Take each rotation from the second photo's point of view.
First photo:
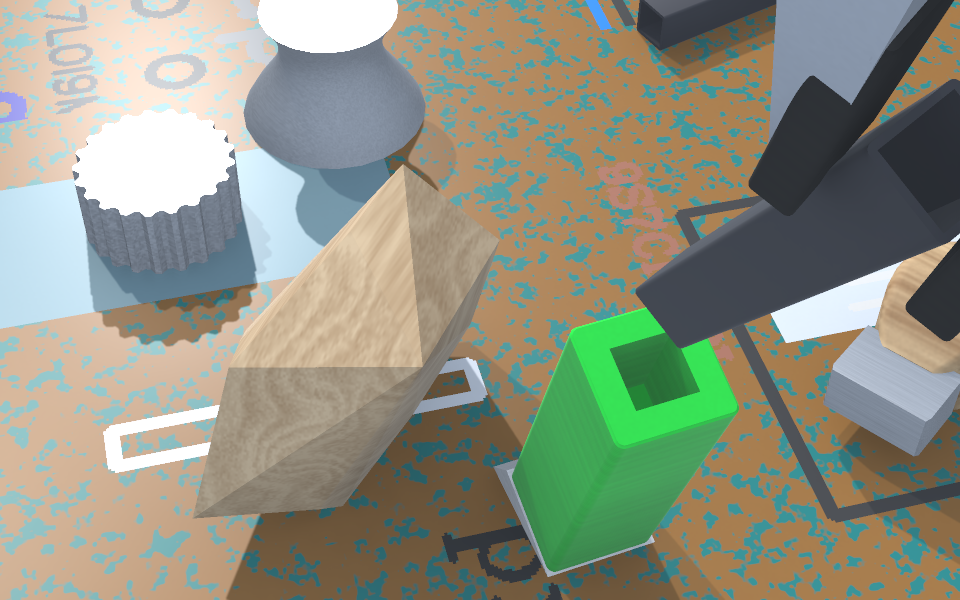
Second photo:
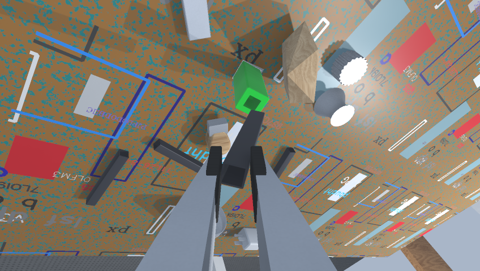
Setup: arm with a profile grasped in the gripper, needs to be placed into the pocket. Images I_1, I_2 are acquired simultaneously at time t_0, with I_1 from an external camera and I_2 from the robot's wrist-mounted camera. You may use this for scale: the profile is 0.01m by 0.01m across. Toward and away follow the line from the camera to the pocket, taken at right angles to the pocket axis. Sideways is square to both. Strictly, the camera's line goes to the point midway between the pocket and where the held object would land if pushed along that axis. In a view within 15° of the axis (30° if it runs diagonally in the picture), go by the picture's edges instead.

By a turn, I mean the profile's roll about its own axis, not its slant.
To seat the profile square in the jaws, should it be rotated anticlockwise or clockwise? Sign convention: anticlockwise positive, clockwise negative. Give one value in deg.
10
